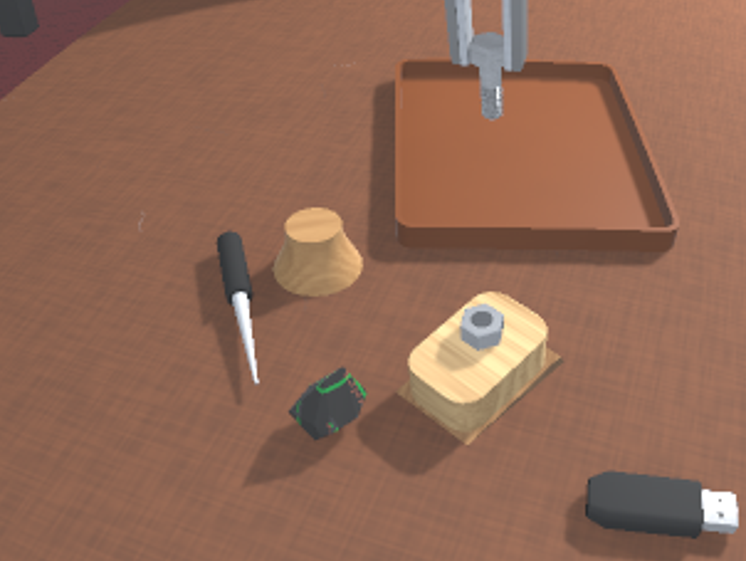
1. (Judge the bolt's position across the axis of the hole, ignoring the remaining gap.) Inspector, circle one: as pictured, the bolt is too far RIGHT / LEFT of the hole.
Right
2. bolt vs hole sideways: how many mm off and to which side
4.6 mm, right
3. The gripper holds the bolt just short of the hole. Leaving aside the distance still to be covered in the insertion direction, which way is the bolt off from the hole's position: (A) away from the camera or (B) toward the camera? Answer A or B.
A
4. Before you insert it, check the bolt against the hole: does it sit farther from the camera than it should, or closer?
Farther
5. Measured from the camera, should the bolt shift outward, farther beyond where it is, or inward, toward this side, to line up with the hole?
Inward
